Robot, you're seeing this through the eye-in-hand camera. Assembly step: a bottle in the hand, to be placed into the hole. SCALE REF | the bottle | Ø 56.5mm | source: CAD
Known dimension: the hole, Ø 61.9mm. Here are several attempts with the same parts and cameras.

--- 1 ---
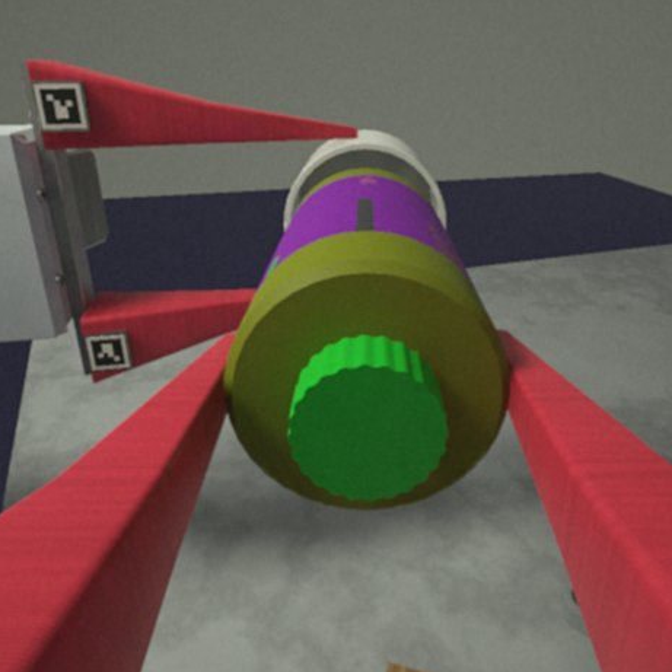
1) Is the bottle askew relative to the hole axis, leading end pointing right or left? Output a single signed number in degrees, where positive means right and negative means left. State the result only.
0
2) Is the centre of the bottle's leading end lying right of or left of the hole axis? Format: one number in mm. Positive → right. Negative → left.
0.0
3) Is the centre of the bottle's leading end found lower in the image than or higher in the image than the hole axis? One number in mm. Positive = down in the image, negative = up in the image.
0.0
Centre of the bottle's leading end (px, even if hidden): [365, 245]
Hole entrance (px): [365, 226]

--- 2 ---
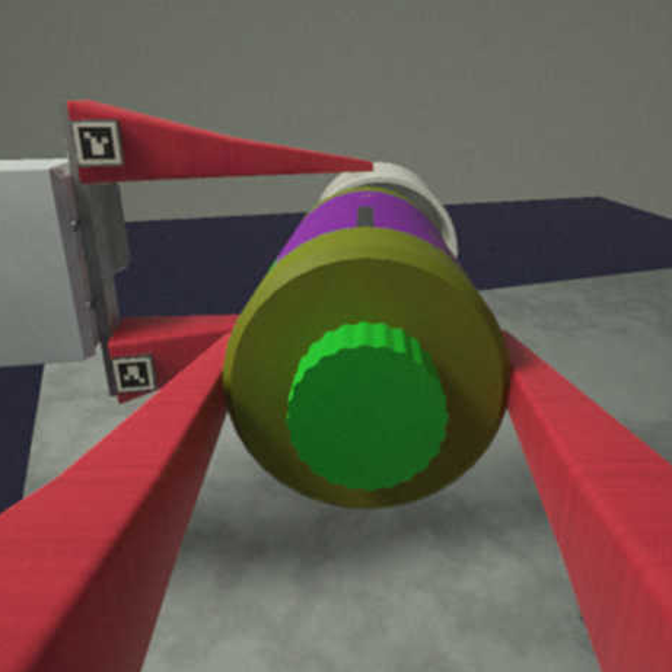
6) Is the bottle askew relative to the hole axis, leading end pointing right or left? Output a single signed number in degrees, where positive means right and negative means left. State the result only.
0
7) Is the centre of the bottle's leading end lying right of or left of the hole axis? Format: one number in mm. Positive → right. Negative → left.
-6.2
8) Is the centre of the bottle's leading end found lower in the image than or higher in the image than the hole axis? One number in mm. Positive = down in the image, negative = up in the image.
-6.1
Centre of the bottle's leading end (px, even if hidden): [366, 263]
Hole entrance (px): [380, 254]
